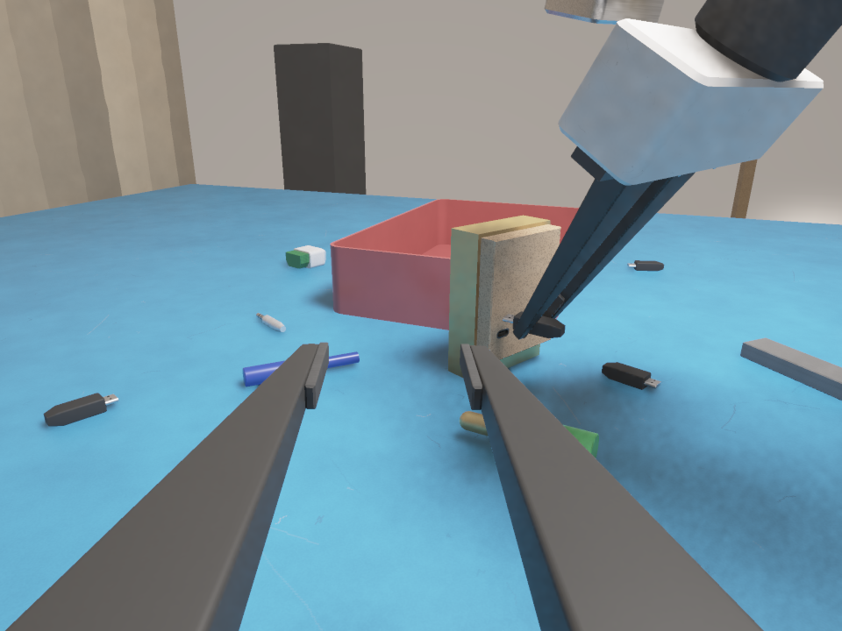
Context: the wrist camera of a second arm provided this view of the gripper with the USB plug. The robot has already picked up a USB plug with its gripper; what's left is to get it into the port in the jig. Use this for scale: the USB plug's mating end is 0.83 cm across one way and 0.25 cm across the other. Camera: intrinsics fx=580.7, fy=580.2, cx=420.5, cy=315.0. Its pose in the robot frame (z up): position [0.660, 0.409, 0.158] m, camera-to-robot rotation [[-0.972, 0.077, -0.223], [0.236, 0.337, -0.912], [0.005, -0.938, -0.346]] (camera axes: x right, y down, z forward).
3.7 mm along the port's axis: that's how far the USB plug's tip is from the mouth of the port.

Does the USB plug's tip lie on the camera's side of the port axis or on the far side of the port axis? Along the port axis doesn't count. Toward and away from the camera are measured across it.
camera's side

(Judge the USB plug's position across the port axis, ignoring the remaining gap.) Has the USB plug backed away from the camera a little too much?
No

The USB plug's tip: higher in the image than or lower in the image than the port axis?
higher

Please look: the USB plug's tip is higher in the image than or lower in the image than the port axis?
higher

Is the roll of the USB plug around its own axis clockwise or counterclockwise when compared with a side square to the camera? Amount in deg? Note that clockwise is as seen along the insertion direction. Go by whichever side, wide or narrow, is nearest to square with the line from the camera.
24° counterclockwise

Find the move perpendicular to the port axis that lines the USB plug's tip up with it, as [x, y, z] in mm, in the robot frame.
[-2.7, -1.4, -11.7]

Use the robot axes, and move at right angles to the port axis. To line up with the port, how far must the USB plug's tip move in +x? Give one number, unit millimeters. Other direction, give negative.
-2.7

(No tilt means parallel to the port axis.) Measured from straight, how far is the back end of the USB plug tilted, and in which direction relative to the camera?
15°, away from the camera

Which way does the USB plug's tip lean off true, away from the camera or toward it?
Toward

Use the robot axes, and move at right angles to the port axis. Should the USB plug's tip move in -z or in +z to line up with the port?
-z
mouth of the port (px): (502, 333)
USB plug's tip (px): (505, 317)
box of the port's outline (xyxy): [497, 329, 508, 337]
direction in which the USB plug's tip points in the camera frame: [-0.84, -0.22, 0.50]
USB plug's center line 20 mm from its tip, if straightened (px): (533, 327)
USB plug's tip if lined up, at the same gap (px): (507, 335)
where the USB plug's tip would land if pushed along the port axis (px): (500, 315)
